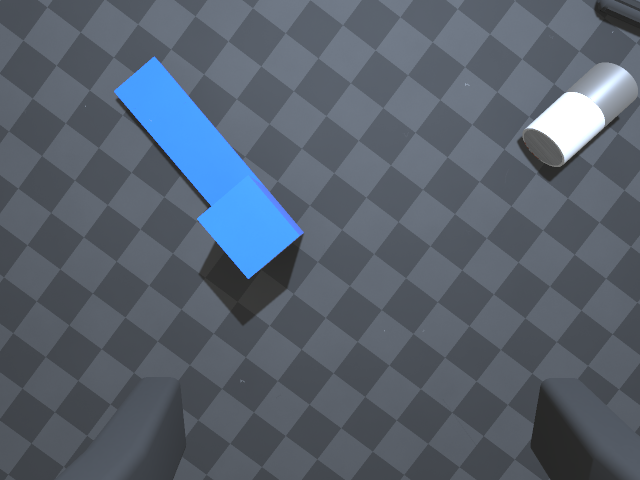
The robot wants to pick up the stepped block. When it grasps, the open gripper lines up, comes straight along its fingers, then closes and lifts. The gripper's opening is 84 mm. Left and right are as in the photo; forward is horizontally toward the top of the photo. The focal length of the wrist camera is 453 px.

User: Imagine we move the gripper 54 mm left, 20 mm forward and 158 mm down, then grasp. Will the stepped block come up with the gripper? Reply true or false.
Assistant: false

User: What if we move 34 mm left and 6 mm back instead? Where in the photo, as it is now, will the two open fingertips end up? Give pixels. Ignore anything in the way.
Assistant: (40, 439) and (392, 439)

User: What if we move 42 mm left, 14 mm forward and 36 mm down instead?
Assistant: (83, 324) and (350, 325)

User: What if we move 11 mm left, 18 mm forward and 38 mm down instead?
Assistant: (182, 310) and (444, 310)

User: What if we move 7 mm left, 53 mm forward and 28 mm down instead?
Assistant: (185, 197) and (469, 198)
